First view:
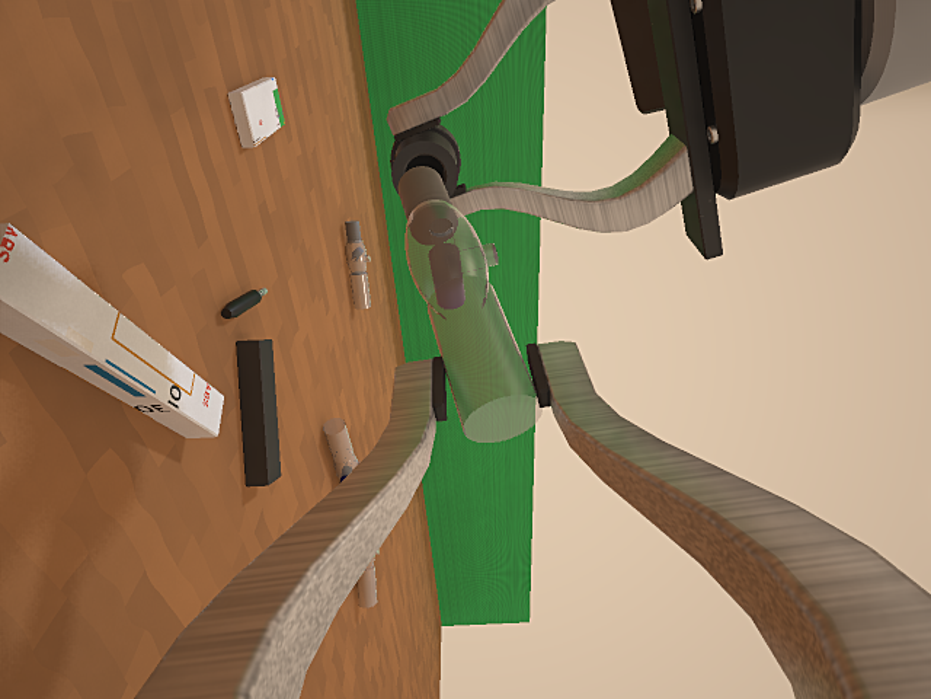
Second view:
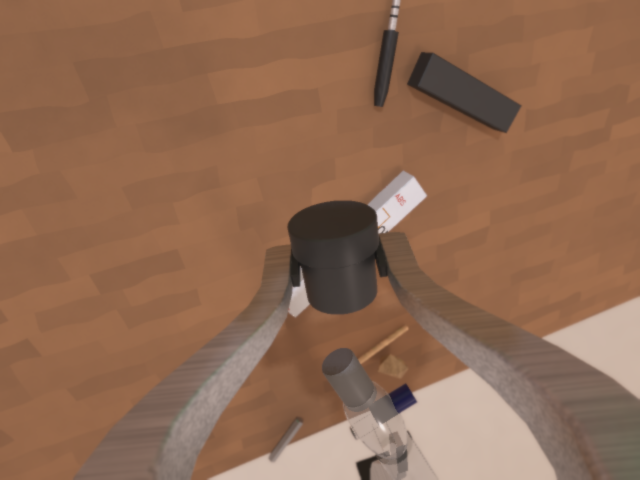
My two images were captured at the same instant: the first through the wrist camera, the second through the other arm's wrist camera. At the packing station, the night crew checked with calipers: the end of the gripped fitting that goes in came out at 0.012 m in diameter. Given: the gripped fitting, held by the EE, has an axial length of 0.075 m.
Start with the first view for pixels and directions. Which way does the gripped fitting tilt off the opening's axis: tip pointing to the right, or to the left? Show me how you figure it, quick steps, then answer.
Tip at x=420, y=185
50 mm back along its center line: x=467, y=320
If it were straight, that would be at x=414, y=262
The difference has a component of 52.1 px to the right
At about 5.01 px/mm, that's 52.1 / 5.01 = 10.4 mm
Its rear end leans asin(10.4 / 50) = 12° that way, so its tip points to the left
Answer: Left

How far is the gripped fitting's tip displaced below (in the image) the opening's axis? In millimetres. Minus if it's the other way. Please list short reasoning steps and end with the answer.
Tip at x=420, y=185, opening at x=425, y=176
Gap along the axis ≈ 27.0 mm
Pushed straight in, it lands at x=421, y=160
Its miss has a component of 16.0 px toward the top of the picture
Scale that way ≈ 3.31 px/mm
Offset = 16.0 / 3.31 = 4.8 mm
Answer: -4.8

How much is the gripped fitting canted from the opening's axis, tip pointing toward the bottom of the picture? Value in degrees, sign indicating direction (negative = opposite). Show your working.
Tip at x=420, y=185
50 mm back along its center line: x=467, y=320
If it were straight, that would be at x=414, y=262
The difference has a component of 65.9 px toward the bottom of the picture
At about 4.49 px/mm, that's 65.9 / 4.49 = 14.7 mm
Its rear end leans asin(14.7 / 50) = 17° that way, so its tip points toward the top of the picture
Answer: -17
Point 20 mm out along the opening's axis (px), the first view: x=423, y=195
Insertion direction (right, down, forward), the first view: [-0.05, -0.55, 0.83]
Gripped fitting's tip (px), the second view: x=337, y=361
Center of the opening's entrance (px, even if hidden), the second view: x=341, y=291
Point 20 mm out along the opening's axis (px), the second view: x=349, y=341
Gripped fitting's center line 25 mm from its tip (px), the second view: x=370, y=410
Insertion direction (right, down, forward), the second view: [-0.14, -0.86, -0.48]
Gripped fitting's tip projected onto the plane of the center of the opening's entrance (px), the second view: x=325, y=295

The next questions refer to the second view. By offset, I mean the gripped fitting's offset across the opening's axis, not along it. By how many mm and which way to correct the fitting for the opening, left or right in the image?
4.8 mm right

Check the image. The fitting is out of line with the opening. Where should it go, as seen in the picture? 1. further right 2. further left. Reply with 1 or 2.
1
